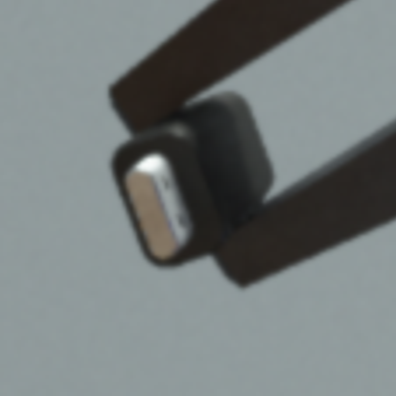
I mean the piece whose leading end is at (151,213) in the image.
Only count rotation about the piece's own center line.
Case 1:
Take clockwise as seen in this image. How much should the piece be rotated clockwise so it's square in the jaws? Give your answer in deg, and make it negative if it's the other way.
-13
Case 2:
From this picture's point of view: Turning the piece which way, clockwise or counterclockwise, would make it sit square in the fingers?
Counterclockwise
